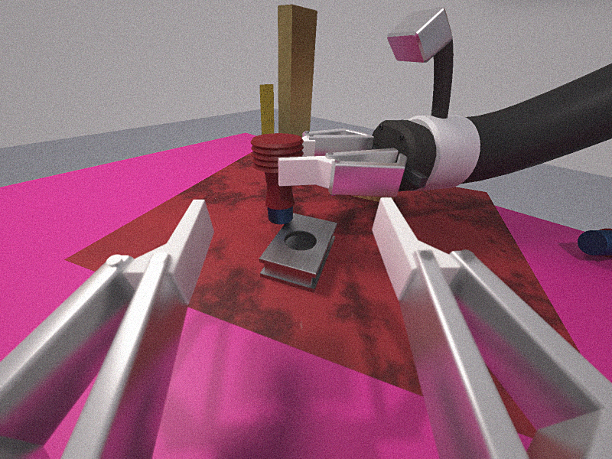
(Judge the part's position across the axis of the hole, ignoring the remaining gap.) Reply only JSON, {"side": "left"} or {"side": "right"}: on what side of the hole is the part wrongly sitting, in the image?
{"side": "left"}
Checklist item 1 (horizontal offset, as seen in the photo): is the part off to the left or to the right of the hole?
Left
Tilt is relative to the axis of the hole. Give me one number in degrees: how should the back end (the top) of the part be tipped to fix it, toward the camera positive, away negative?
+3°
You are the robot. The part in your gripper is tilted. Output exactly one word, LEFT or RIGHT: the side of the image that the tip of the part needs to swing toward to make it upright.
LEFT
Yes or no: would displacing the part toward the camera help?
Yes
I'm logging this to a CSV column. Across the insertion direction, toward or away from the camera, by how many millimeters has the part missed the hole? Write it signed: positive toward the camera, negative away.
-29
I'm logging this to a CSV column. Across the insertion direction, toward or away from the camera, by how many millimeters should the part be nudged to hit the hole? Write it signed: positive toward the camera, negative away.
29
